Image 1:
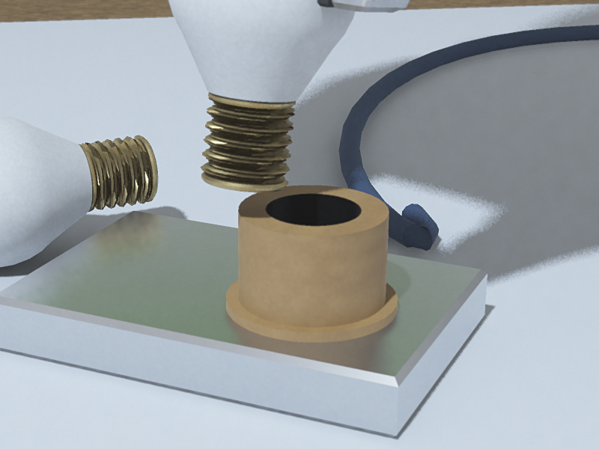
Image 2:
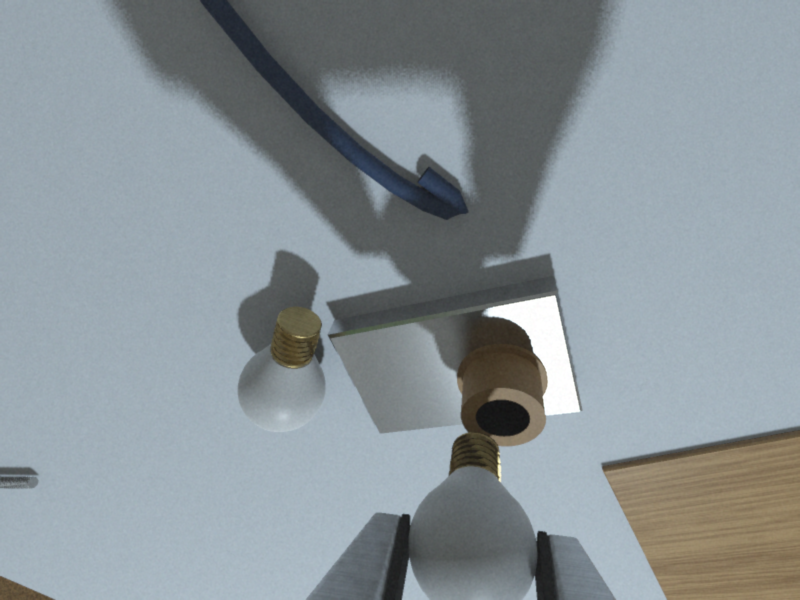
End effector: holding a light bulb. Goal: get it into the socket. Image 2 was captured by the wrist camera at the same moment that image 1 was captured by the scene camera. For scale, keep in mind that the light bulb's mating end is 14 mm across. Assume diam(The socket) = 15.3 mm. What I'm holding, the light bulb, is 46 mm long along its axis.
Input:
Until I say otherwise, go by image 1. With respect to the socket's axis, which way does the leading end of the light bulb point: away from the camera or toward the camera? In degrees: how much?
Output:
toward, 7.0°

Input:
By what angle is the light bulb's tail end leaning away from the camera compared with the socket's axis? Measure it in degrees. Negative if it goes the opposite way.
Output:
7.0

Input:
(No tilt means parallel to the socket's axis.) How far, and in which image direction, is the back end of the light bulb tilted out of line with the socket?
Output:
5.3° to the right

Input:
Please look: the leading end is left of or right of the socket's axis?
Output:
left

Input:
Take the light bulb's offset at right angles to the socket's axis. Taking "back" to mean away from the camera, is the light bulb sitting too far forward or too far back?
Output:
too far forward
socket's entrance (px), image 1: (313, 209)
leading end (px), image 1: (243, 183)
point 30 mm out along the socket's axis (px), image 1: (317, 21)
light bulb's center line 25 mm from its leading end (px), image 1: (259, 22)
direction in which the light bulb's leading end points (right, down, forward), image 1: [-0.10, 0.97, 0.23]
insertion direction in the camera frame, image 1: [-0.01, 0.94, 0.35]
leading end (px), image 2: (475, 449)
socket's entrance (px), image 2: (502, 418)
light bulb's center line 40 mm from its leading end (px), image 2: (469, 581)
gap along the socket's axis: 4.9 mm
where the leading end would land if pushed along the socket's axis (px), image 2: (476, 436)
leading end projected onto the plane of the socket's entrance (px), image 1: (243, 212)
